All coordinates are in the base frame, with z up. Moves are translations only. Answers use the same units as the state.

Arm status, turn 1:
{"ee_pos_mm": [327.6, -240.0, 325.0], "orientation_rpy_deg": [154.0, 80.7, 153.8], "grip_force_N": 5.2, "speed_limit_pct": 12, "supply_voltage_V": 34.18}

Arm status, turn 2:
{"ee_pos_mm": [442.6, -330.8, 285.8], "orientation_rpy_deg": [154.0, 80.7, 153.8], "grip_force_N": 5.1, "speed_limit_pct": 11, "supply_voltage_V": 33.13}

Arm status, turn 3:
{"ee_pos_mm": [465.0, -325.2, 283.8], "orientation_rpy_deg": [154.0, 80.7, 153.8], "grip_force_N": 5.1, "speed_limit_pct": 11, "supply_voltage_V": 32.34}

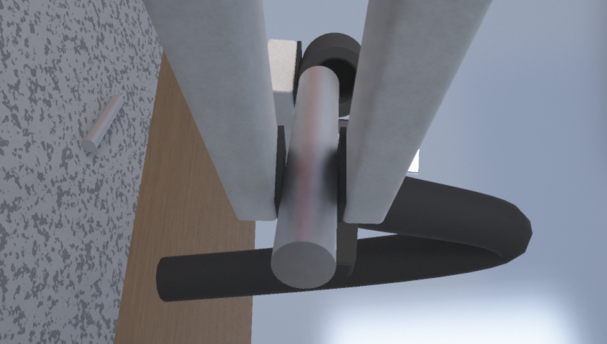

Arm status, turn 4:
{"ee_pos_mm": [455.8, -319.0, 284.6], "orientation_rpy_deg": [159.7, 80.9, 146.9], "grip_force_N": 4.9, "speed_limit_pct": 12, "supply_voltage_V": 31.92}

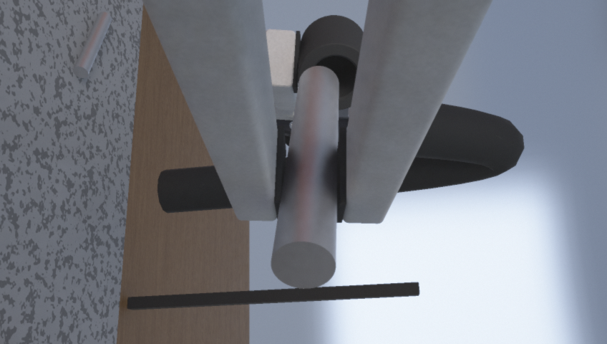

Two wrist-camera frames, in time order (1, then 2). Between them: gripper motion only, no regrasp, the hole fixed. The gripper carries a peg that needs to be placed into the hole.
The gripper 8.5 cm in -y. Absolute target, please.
[455.8, -404.0, 284.6]
